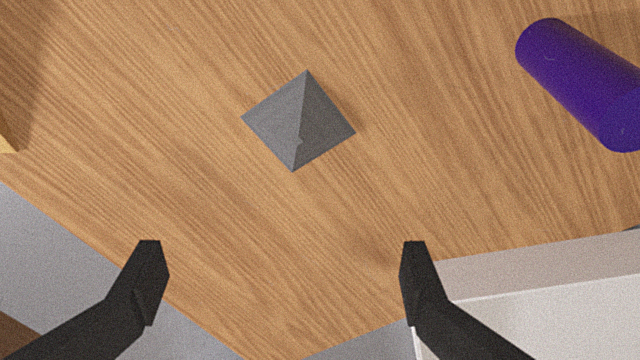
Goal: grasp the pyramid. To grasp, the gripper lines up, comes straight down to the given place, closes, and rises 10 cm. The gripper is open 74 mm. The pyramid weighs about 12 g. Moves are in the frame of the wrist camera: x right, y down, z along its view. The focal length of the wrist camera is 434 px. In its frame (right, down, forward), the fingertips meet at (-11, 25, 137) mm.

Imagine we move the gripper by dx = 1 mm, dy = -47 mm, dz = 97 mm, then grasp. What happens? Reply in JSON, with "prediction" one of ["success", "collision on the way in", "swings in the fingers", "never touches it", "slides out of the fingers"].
{"prediction": "slides out of the fingers"}

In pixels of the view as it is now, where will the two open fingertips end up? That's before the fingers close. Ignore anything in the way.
(232, 138) and (369, 138)

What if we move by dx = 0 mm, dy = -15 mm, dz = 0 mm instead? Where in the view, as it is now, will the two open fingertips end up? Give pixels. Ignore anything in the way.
(165, 209) and (400, 210)

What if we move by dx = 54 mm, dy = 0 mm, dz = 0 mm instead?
(336, 258) and (570, 258)

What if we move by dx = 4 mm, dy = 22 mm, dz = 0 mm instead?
(178, 327) and (412, 327)

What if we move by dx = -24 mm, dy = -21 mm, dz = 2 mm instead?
(93, 190) and (325, 191)

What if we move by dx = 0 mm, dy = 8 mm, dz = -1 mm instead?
(165, 284) and (401, 284)

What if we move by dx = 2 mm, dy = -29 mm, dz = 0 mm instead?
(170, 164) and (405, 165)

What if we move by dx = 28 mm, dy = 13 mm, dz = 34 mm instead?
(267, 274) and (454, 275)
